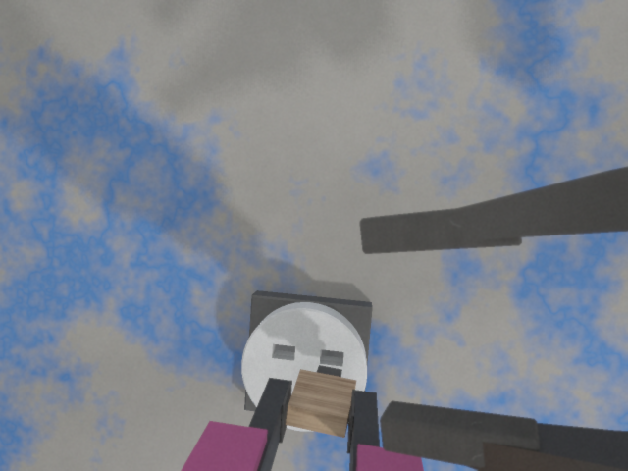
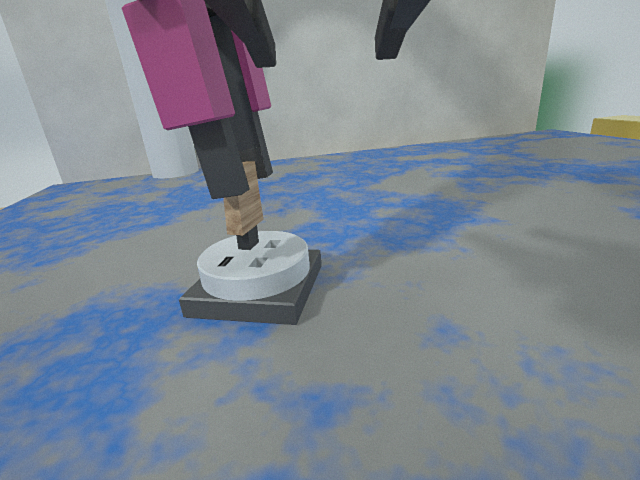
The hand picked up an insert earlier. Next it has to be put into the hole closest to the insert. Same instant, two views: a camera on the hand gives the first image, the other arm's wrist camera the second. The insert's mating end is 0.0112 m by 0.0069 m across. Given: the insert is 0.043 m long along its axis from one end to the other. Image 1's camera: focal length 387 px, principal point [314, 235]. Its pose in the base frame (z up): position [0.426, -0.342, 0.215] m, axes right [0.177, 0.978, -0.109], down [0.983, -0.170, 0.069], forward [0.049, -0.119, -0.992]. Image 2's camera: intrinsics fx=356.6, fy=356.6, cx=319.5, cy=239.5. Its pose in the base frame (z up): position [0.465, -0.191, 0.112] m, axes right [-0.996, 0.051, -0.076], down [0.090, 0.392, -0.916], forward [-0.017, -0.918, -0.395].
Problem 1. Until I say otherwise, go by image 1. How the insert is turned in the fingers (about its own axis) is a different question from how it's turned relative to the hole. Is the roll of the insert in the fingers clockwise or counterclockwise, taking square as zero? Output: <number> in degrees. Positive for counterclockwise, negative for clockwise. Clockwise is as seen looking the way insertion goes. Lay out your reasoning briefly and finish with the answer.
Across its leading end, its midline runs from [318, 371] to [340, 376]
Square in the fingers, that would run from [318, 372] to [340, 375]
So it's rolled about 2° clockwise
Final answer: -2

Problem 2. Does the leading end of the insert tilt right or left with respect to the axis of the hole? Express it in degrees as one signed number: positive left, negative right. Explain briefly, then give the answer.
Leading end at [329, 373]
30 mm back along its center line: [321, 404]
If it were straight, that would be at [324, 405]
The difference has a component of 3.7 px left
At about 2.53 px/mm, that's 3.7 / 2.53 = 1.5 mm
Its back end leans asin(1.5 / 30) = 3° that way, so its leading end points right
Final answer: -3

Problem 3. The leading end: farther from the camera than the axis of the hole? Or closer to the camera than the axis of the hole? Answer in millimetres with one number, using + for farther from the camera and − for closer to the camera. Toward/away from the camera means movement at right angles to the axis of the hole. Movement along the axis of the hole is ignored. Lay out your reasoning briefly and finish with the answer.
Image 1: leading end at [329, 373], hole at [331, 358]
Image 2: leading end at [248, 246], hole at [258, 262]
Let g be the gap along the axis, d the offset away from image 1's camera, and s the offset to the right in image 1
s ≈ 0.3 mm
In image 1 it looks 7.3 mm out along the axis: 0.37 g + 0.93 d = 7.3
In image 2 it looks 9.3 mm out along the axis: 0.9 g + 0.21 d - 0.38 s = 9.3
Solving: g = 9.5 mm, d = 4.1 mm
Final answer: 4.1
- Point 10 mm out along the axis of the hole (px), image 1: [330, 366]
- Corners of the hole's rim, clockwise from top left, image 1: [320, 349], [344, 352], [342, 366], [319, 363]
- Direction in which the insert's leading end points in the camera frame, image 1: [0.15, -0.05, 0.99]
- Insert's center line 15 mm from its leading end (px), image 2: [245, 219]
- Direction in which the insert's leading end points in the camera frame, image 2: [0.05, 0.93, 0.36]
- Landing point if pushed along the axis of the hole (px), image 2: [251, 261]
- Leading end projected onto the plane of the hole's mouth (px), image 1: [331, 365]
